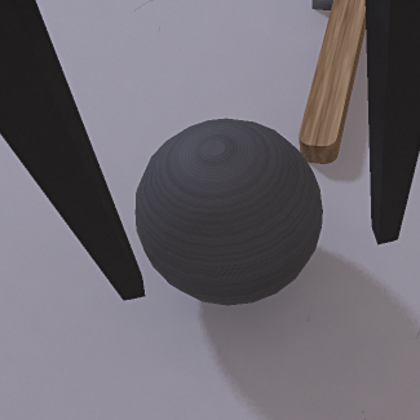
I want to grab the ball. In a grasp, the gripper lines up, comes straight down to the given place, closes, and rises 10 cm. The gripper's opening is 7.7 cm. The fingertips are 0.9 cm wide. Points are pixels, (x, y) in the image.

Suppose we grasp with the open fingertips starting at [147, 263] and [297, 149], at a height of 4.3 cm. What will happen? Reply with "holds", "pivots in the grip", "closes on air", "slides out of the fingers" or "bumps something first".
holds
